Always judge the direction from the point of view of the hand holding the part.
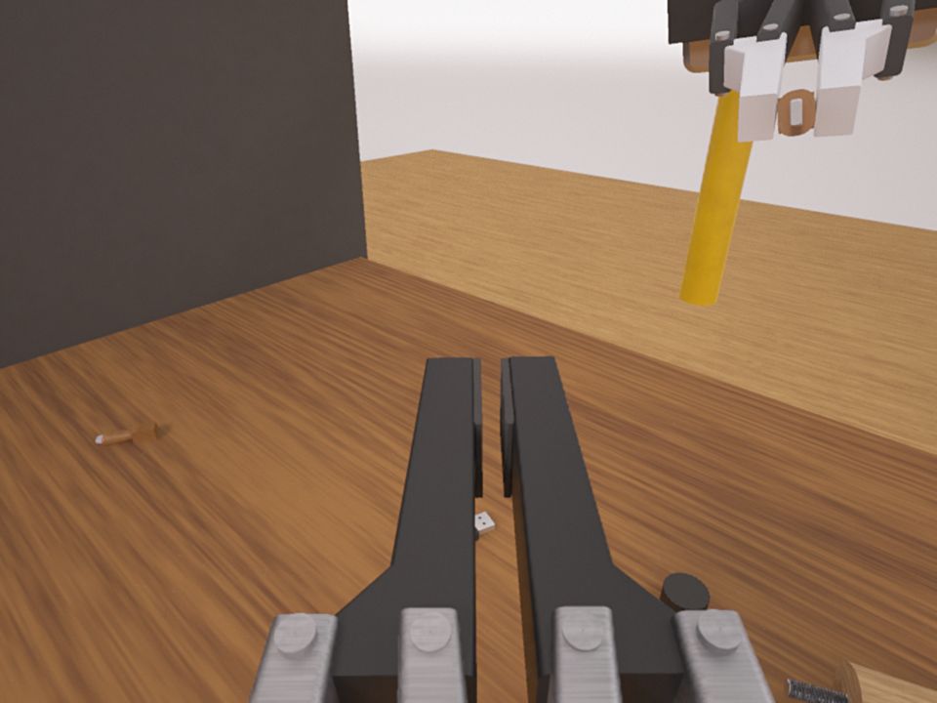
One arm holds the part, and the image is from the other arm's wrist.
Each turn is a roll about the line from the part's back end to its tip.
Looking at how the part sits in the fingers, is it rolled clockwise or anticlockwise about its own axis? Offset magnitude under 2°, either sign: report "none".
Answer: Clockwise
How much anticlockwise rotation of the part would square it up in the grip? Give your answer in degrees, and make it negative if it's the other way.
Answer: +6
